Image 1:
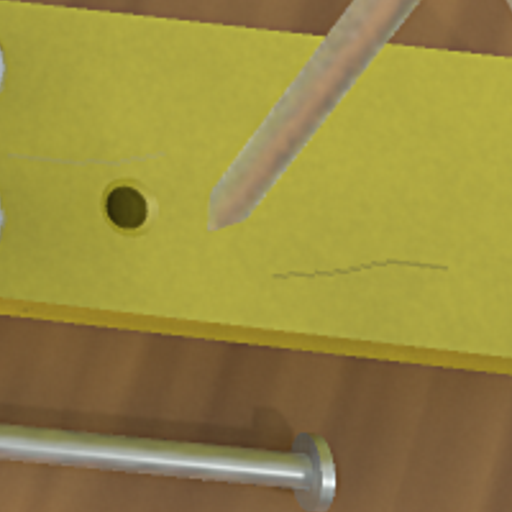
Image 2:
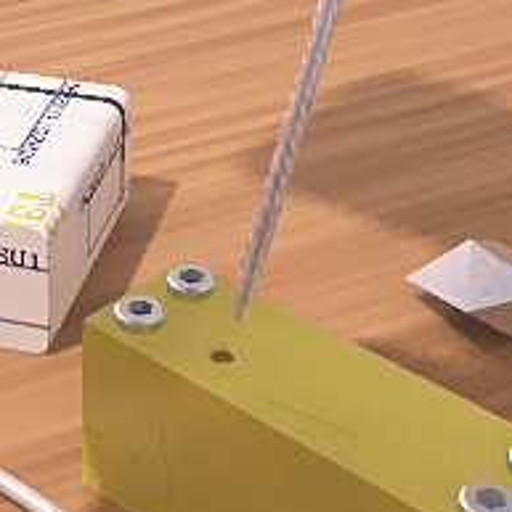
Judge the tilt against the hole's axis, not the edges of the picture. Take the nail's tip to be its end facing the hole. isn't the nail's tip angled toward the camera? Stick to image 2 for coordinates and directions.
yes
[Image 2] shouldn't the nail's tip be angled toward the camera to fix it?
no
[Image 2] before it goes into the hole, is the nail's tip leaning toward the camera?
yes
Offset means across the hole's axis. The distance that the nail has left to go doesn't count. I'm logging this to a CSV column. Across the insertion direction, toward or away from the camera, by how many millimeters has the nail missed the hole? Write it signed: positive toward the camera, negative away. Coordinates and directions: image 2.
2.9
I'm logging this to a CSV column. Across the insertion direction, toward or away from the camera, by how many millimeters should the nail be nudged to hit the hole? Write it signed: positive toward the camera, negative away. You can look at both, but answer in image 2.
-2.9
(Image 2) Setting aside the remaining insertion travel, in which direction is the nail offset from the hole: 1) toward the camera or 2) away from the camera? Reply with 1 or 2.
1
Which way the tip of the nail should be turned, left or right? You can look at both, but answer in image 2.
It should be turned to the right.
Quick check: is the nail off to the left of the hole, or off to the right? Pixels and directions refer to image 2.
It's off to the right.
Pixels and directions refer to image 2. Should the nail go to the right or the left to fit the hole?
It should go to the left.
